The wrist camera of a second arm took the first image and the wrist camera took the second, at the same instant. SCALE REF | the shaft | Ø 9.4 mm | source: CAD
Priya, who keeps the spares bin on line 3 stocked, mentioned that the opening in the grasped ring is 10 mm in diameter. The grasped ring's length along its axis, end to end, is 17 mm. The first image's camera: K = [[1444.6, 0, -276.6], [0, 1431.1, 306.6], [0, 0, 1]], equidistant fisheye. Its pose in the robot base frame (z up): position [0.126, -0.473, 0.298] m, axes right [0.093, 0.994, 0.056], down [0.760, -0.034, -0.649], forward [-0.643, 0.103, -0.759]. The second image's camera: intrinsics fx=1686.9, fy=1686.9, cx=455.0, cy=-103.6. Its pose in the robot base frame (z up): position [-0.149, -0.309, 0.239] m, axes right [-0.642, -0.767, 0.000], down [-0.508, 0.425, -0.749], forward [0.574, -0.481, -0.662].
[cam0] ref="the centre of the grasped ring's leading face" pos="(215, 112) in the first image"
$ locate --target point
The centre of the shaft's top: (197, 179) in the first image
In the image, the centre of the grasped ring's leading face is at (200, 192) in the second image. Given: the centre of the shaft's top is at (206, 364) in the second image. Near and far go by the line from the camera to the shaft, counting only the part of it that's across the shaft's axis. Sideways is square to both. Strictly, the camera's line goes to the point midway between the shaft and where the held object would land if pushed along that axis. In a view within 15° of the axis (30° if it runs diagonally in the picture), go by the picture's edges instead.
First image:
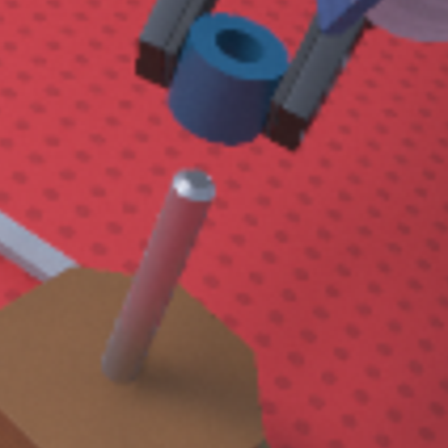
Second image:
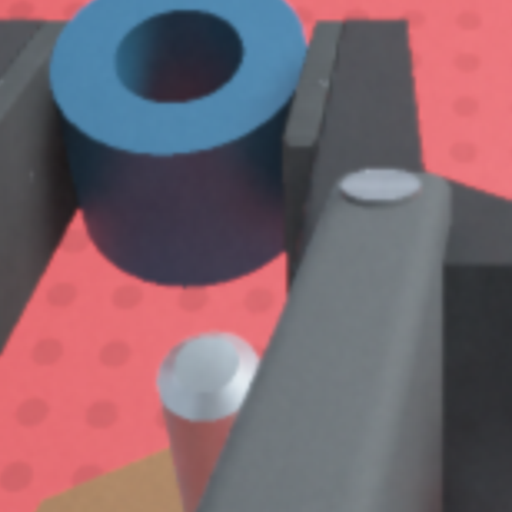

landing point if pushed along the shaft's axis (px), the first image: (186, 185)
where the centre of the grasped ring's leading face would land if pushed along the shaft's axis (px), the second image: (222, 331)
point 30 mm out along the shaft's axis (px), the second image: (169, 150)
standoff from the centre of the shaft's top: 20 mm
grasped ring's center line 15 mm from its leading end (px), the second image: (181, 71)
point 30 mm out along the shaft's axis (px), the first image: (240, 68)
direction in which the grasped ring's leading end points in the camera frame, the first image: [-0.06, 0.65, 0.76]

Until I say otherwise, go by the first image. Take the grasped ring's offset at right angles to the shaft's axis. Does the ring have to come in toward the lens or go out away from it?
out

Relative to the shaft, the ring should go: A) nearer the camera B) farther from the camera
B

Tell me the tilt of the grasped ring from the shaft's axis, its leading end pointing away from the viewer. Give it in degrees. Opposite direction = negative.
0
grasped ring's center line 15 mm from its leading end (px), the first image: (237, 53)

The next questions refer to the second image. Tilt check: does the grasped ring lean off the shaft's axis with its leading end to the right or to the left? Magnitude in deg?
0°
